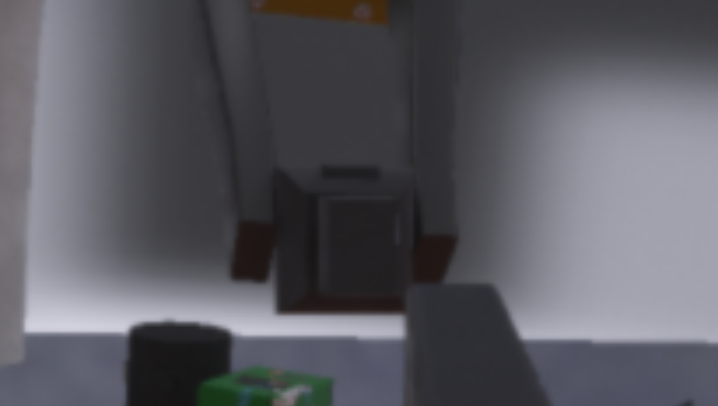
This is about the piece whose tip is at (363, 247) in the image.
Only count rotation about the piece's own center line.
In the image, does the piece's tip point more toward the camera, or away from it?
toward

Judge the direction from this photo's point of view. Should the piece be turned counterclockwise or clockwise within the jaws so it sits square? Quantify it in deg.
3° clockwise
